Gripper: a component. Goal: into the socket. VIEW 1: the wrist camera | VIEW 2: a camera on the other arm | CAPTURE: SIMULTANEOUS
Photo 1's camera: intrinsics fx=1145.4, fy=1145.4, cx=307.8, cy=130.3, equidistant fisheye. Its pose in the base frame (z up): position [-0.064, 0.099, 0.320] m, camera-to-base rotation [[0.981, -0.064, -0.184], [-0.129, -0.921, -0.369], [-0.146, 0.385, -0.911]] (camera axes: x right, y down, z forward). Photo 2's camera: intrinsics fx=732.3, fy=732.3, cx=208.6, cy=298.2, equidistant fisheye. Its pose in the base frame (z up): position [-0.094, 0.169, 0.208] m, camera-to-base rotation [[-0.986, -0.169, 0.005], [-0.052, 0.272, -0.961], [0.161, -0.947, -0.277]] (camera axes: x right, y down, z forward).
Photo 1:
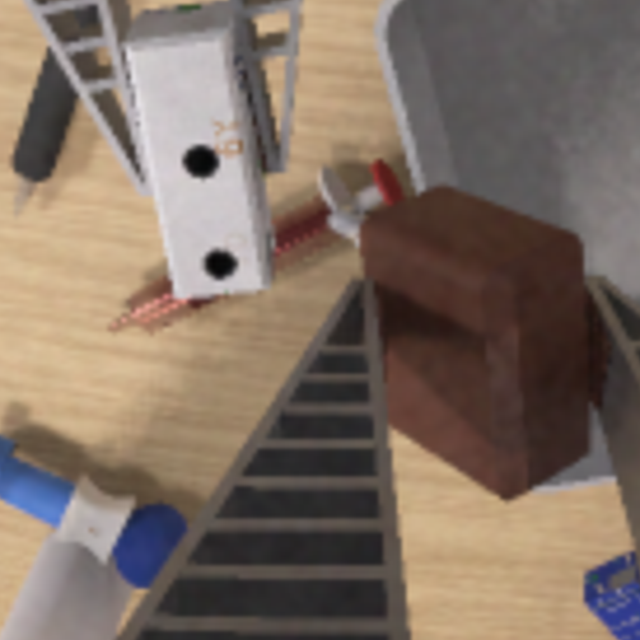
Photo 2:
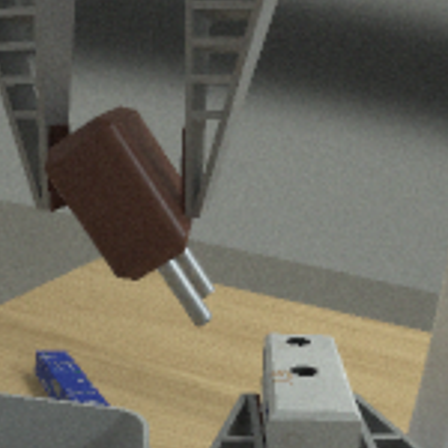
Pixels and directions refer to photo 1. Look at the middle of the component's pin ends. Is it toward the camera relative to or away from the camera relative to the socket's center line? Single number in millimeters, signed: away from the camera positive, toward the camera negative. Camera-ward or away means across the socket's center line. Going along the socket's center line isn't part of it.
5
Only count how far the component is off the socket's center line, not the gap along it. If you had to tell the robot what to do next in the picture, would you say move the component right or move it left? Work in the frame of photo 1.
I'd say move it left.
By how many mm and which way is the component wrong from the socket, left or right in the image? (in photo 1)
23 mm right
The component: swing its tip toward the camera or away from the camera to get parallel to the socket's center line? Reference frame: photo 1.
Toward
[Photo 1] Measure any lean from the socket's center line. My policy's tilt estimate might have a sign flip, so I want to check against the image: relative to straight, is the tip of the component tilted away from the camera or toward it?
The tip is tilted away from the camera.
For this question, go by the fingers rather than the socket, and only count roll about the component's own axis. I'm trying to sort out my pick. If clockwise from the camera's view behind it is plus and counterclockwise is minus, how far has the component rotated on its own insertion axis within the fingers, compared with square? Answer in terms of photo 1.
-10°
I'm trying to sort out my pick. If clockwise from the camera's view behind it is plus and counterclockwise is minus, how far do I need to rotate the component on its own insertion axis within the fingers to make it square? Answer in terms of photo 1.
10°
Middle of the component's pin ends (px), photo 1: [346, 271]
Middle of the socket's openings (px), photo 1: [210, 214]
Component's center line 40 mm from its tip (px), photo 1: [512, 357]
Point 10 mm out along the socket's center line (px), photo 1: [205, 242]
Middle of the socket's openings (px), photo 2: [301, 355]
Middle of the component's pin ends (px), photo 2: [206, 307]
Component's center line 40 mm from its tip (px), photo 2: [108, 158]
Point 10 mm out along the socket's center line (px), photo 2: [304, 311]
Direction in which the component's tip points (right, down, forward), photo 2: [0.53, 0.81, 0.26]
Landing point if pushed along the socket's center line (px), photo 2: [205, 338]
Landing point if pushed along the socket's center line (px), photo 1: [345, 249]
